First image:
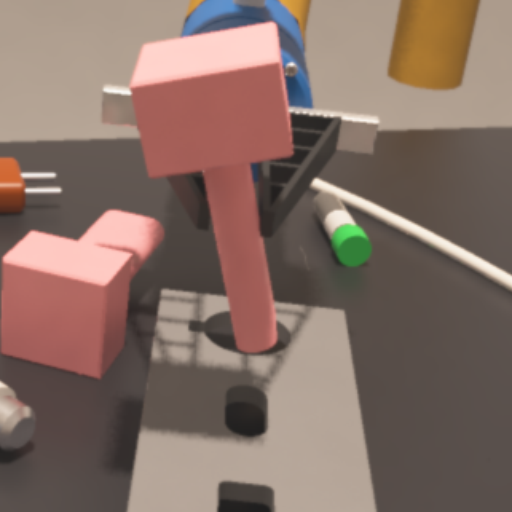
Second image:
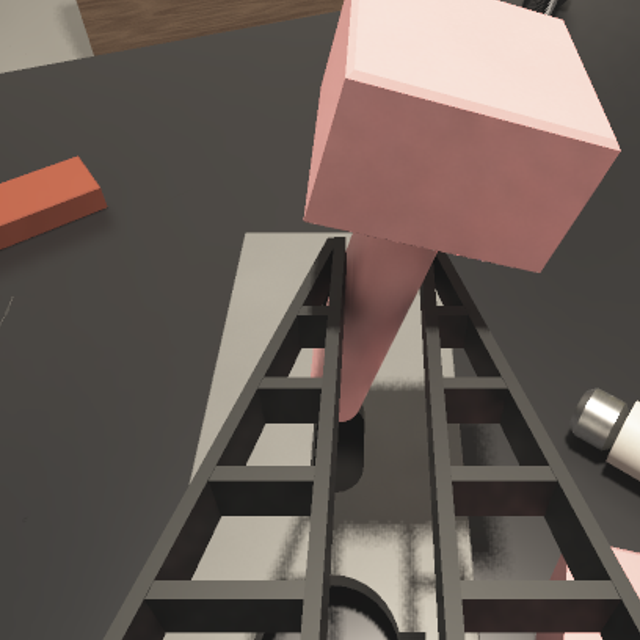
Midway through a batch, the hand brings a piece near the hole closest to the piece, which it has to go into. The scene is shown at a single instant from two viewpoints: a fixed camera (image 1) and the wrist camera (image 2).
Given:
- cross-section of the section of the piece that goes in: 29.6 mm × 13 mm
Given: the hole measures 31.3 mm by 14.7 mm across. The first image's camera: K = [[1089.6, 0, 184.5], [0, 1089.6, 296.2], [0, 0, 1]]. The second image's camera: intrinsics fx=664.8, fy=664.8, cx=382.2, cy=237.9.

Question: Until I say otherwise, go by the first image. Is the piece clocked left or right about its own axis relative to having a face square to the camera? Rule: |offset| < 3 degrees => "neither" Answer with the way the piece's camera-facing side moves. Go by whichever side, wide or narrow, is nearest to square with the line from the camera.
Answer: Left

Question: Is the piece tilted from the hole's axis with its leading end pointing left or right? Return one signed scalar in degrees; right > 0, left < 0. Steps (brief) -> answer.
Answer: Leading end at (256, 329)
50 mm back along its center line: (230, 188)
If it were straight, that would be at (278, 187)
The difference has a component of 46.9 px left
At about 3.28 px/mm, that's 46.9 / 3.28 = 14.3 mm
Its top leans asin(14.3 / 50) = 17° that way, so its leading end points right
Final answer: +17
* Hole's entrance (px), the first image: (246, 410)
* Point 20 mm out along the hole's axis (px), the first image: (254, 360)
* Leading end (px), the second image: (336, 370)
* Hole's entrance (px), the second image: (338, 439)
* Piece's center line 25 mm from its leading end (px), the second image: (363, 307)
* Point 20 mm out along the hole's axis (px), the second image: (334, 400)
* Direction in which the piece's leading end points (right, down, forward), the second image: [-0.29, 0.70, 0.65]
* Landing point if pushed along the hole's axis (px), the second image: (342, 437)
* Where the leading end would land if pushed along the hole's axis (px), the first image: (243, 410)
